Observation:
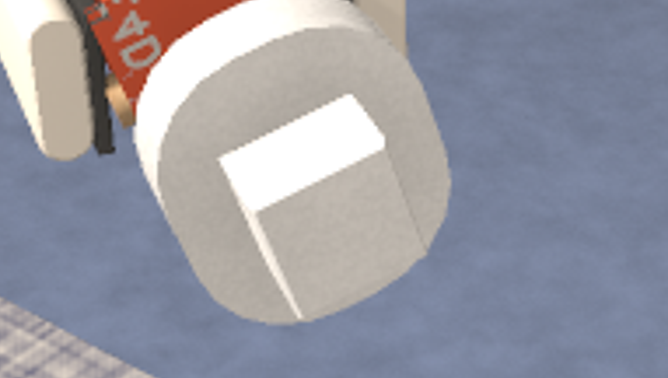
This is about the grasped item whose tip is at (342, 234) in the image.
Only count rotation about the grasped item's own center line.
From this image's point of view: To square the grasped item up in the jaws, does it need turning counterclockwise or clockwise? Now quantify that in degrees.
clockwise, 18°
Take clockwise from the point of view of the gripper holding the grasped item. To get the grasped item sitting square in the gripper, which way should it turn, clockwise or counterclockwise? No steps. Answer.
counterclockwise
